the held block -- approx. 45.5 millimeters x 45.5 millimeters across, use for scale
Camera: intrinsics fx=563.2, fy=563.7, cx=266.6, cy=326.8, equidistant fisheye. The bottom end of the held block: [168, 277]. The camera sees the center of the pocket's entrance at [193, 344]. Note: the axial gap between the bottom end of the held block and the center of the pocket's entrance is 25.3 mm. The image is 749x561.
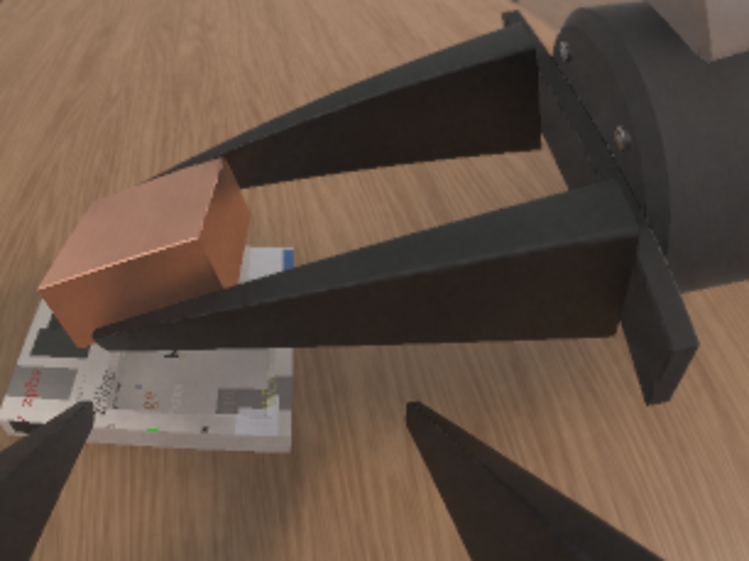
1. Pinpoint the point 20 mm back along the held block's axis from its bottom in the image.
[136, 219]
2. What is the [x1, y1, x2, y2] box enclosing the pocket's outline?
[104, 289, 271, 411]
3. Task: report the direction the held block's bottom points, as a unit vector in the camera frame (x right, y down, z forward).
[0.34, 0.73, 0.59]
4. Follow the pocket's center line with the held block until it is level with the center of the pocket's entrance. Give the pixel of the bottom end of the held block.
[179, 335]
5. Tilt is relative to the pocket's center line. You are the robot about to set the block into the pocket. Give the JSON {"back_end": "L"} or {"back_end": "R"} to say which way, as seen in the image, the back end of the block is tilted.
{"back_end": "L"}
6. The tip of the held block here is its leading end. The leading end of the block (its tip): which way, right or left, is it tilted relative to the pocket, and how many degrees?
Right, 17.2°
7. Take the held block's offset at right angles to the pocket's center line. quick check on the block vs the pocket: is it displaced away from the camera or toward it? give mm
away from the camera, 4.5 mm
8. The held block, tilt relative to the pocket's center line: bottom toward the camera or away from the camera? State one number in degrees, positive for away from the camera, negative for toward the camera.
-13.8
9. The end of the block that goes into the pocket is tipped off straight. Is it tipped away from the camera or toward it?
toward
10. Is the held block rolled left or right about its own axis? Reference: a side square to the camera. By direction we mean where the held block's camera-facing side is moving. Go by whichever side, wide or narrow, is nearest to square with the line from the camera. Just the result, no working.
Left
